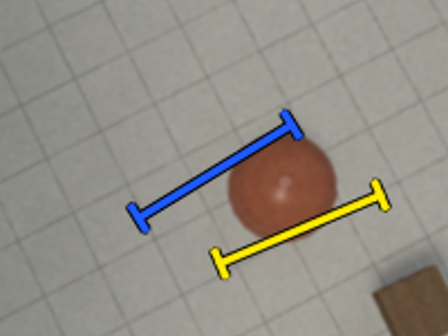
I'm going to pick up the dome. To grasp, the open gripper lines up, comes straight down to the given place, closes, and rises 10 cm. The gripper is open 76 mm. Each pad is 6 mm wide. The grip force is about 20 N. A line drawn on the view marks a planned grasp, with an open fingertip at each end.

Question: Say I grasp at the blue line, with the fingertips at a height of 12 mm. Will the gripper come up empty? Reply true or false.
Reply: true
